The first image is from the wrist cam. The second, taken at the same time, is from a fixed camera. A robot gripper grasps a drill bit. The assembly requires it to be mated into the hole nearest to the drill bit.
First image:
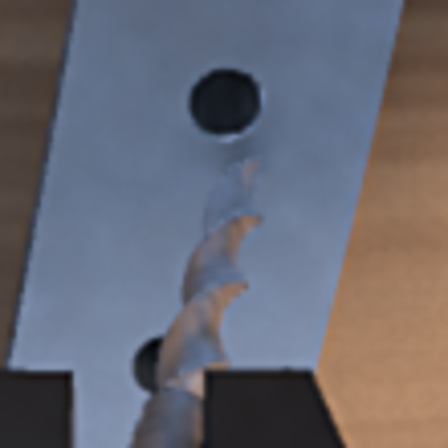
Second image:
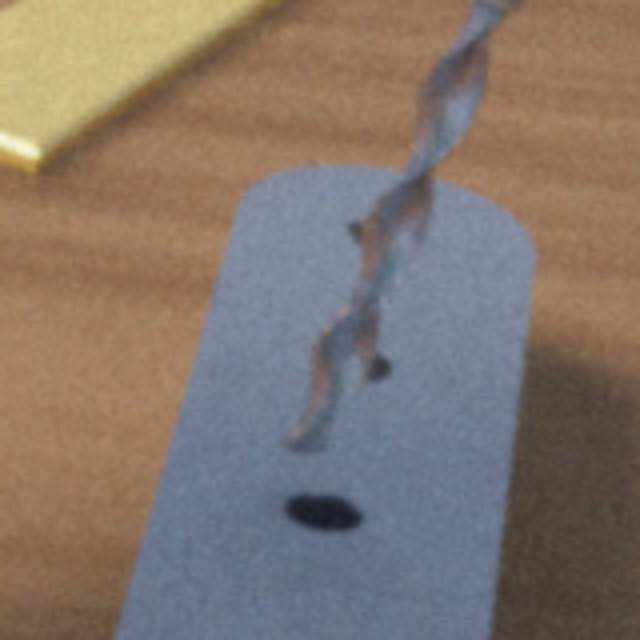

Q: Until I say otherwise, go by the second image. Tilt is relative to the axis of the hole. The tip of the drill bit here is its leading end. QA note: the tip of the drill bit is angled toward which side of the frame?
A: Left
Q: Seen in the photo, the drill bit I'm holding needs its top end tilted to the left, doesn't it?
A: Yes
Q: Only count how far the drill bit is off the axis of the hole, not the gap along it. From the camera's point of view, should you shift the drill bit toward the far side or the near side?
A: The near side
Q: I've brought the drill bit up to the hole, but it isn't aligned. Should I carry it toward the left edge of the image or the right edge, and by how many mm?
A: The right edge, 1.9 mm
